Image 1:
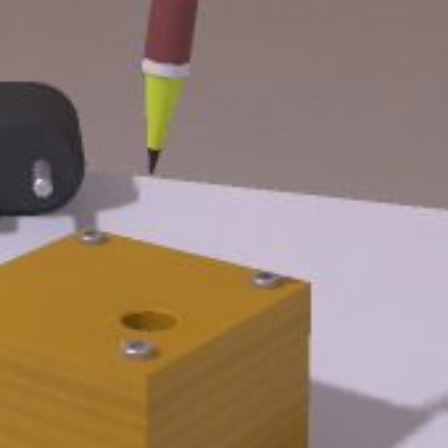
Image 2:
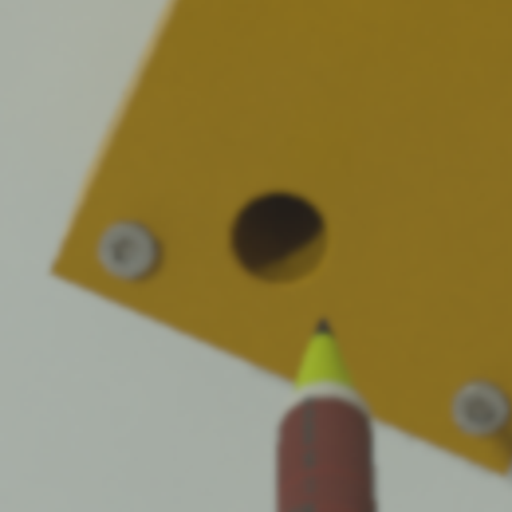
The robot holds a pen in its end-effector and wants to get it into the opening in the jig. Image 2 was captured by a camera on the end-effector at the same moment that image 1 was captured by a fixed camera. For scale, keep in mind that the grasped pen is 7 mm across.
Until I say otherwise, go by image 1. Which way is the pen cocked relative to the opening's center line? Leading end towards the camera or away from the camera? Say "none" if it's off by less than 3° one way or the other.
none
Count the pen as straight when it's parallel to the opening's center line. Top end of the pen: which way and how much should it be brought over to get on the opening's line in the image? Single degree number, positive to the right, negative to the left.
-8°
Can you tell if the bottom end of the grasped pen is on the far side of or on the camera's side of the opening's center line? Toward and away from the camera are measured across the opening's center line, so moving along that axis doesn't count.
far side
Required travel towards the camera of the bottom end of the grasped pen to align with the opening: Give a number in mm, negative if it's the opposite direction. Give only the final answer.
4
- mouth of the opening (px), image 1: (149, 319)
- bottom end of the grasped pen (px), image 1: (151, 172)
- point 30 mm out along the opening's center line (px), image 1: (148, 134)
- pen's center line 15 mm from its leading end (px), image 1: (163, 80)
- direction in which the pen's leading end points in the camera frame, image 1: [-0.10, 0.96, 0.27]
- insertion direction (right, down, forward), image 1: [0.03, 0.97, 0.24]
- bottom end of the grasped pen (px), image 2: (323, 321)
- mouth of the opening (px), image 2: (280, 240)
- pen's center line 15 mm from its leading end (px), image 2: (324, 414)
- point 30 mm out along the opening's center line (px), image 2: (274, 356)
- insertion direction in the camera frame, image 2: [-0.02, -0.35, 0.94]
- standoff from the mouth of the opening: 23 mm
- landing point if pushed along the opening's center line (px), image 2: (322, 237)
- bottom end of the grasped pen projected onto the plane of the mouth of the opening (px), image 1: (152, 310)
